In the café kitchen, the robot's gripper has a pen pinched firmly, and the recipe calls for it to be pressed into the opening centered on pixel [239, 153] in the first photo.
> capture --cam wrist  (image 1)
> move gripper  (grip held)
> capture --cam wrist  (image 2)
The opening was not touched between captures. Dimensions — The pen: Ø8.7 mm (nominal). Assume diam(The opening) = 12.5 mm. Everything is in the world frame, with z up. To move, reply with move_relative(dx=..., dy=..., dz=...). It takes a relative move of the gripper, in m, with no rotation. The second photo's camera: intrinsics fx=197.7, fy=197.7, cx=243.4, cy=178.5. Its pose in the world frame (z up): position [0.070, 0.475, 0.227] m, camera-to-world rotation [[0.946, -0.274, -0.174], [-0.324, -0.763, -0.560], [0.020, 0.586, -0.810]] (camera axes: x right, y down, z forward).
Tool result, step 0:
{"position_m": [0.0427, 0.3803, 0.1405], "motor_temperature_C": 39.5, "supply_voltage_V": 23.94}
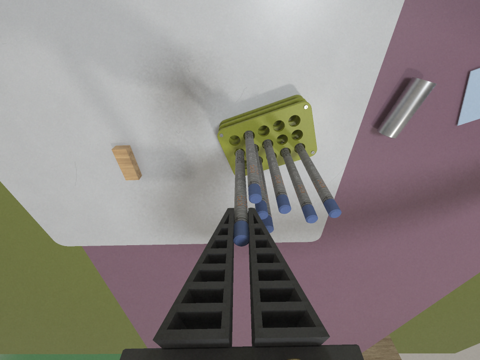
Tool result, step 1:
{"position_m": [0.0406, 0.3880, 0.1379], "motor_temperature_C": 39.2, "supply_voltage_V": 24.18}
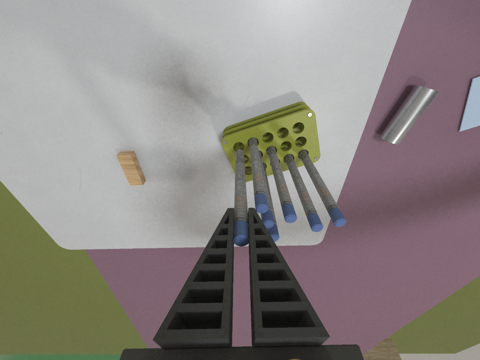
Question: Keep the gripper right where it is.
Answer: move_relative(dx=0.0000, dy=0.0000, dz=0.0000)
